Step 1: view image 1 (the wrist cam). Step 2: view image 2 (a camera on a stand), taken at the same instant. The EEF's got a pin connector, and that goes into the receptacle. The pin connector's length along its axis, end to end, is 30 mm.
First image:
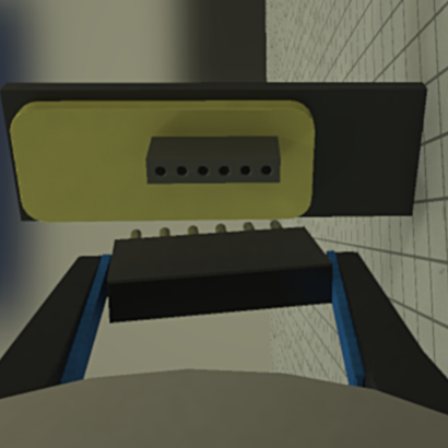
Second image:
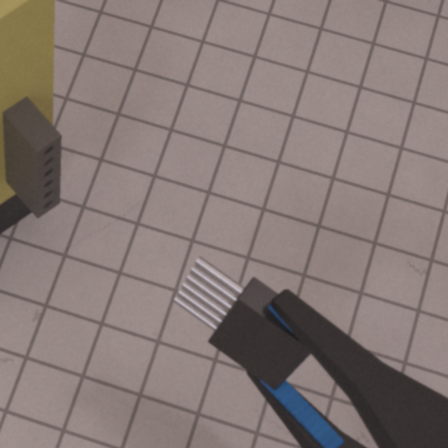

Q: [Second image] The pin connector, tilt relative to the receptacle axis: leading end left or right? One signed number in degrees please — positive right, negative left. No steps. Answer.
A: -13
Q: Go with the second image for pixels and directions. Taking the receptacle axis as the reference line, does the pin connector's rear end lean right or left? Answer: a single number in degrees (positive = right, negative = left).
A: 13
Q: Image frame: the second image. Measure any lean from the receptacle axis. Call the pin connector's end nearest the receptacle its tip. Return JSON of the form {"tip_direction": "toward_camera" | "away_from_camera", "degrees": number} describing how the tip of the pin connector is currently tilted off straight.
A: {"tip_direction": "toward_camera", "degrees": 12}
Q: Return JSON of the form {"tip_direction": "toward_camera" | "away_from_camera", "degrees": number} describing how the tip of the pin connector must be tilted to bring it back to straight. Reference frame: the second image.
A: {"tip_direction": "away_from_camera", "degrees": 12}
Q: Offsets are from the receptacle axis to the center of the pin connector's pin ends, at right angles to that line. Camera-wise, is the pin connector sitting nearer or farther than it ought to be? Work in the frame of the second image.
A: farther
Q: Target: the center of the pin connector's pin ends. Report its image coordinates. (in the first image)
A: x=206, y=229
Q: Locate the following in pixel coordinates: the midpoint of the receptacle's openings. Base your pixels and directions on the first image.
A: x=213, y=171
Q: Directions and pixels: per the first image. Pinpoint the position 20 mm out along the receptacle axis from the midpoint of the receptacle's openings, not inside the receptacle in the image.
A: x=210, y=216
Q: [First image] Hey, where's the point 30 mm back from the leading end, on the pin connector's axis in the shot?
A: x=223, y=292
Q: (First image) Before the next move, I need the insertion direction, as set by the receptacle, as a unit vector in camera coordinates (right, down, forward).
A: [-0.05, -0.41, 0.91]
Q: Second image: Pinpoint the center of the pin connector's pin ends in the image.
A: x=185, y=279
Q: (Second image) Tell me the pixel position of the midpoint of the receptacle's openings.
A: x=49, y=178
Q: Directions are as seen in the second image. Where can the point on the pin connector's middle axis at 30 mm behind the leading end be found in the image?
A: x=300, y=361
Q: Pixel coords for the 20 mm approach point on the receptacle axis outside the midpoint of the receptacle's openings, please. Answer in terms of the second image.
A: x=104, y=242
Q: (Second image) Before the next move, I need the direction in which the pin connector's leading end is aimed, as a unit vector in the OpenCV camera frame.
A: [-0.80, -0.58, 0.14]
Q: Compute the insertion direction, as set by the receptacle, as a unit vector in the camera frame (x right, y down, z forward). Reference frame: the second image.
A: [-0.61, -0.72, 0.34]
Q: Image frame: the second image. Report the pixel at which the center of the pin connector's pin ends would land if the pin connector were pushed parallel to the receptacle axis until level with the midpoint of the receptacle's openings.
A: x=78, y=158
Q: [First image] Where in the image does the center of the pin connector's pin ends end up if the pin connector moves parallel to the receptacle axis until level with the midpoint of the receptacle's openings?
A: x=213, y=139
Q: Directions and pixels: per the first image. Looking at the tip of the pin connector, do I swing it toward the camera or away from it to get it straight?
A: Toward
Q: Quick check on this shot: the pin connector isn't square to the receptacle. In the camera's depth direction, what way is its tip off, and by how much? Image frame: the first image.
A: Away from the camera, 17°
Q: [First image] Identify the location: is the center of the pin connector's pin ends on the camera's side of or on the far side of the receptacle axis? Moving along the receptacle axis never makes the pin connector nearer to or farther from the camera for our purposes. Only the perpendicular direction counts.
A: Camera's side
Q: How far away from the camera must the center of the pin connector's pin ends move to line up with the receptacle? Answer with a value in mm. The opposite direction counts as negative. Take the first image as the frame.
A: 8.4
